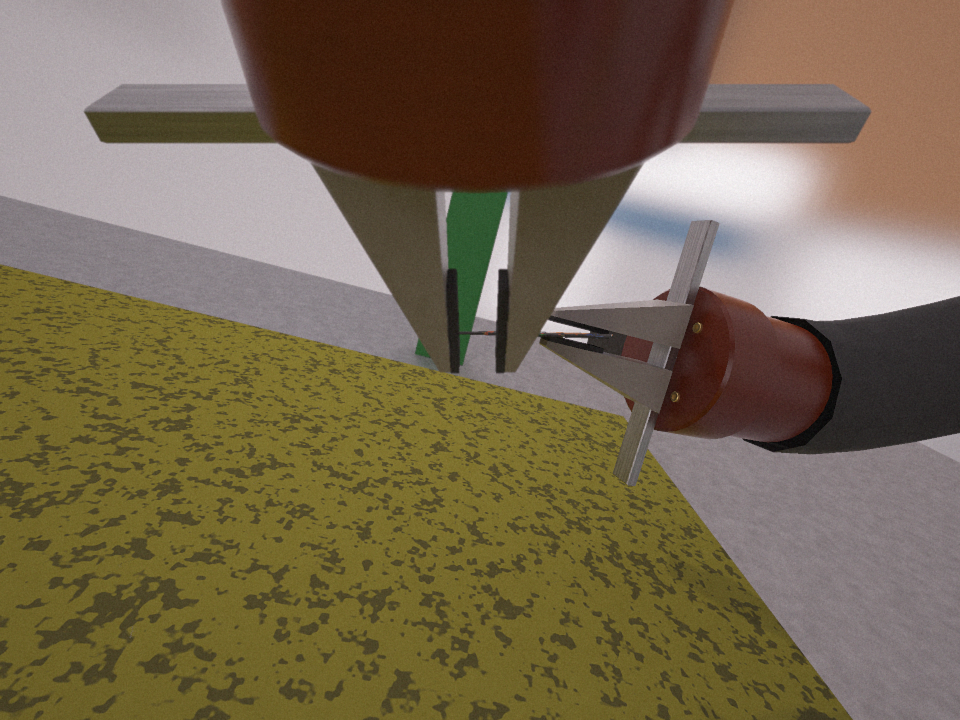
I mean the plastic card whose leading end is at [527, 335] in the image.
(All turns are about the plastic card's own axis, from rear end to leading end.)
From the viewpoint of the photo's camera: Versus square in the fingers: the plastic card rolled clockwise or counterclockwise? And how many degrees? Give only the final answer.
14° counterclockwise
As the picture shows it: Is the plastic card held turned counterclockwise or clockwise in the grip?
Counterclockwise
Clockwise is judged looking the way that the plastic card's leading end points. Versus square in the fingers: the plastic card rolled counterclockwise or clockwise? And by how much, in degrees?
14° clockwise
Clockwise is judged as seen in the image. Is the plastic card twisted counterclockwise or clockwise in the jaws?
Counterclockwise
